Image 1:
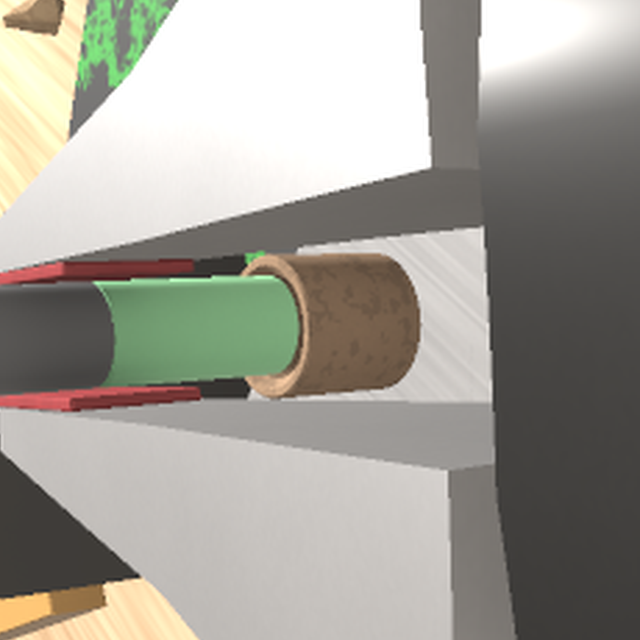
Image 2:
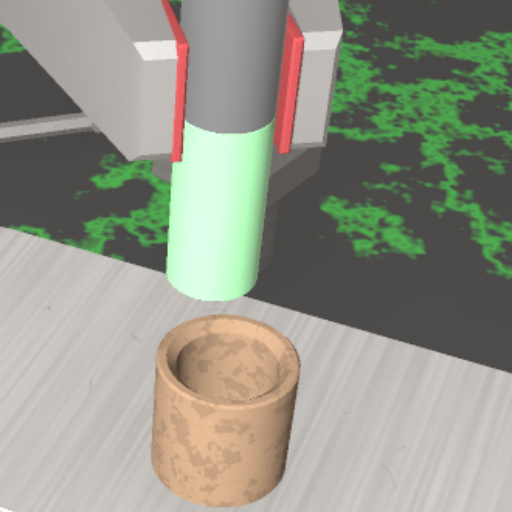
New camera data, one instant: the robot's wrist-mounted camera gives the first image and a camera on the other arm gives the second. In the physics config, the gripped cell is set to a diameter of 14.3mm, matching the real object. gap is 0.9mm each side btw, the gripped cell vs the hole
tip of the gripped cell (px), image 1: (271, 325)
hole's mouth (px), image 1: (267, 327)
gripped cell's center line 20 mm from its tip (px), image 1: (151, 331)
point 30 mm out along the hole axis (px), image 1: (94, 337)
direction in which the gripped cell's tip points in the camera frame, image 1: [0.86, -0.07, 0.50]
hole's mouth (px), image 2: (228, 358)
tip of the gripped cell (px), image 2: (211, 274)
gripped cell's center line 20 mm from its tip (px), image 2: (221, 164)
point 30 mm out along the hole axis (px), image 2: (245, 194)
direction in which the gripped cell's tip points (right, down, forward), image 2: [-0.06, 0.71, 0.70]
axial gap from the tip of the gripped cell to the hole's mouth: 7.3 mm
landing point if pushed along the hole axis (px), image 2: (208, 311)
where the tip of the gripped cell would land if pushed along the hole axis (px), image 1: (312, 322)
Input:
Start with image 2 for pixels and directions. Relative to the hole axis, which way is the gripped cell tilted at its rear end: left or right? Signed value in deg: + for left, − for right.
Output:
0
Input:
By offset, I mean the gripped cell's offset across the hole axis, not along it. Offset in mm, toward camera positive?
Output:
-11.2 mm
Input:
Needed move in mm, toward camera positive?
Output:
11.2 mm
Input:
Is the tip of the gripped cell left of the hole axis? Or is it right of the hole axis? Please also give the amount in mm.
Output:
3.9 mm left
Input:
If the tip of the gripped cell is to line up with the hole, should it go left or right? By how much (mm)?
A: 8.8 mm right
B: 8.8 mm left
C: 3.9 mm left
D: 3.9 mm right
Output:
D
